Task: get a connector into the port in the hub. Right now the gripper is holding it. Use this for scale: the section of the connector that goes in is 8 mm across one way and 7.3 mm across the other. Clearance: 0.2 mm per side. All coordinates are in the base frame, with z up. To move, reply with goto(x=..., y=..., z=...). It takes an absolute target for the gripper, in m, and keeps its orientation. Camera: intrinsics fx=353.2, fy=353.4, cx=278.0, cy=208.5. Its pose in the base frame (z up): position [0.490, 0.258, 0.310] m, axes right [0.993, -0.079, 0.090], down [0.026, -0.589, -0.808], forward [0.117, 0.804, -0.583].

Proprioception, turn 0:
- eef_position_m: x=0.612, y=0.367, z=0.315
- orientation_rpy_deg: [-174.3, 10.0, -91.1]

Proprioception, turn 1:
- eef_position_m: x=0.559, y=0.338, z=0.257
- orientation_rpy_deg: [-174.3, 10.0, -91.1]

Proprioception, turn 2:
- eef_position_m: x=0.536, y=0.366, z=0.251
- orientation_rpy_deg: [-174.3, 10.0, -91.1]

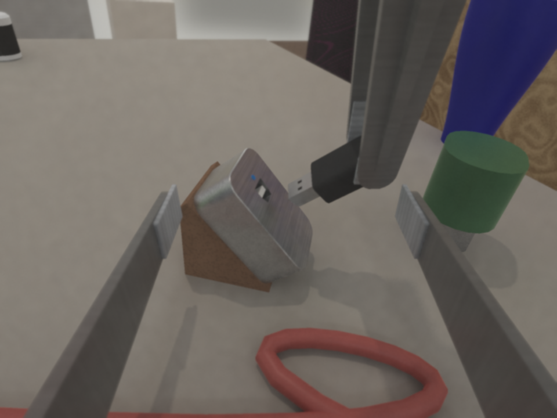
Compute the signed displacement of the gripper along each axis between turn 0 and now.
x=-0.076, y=-0.001, z=-0.064
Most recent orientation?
[-174.3, 10.0, -91.1]
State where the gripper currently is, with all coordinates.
x=0.536, y=0.366, z=0.251
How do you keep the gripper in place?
goto(x=0.536, y=0.366, z=0.251)
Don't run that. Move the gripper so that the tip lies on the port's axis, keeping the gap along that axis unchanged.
goto(x=0.528, y=0.363, z=0.258)
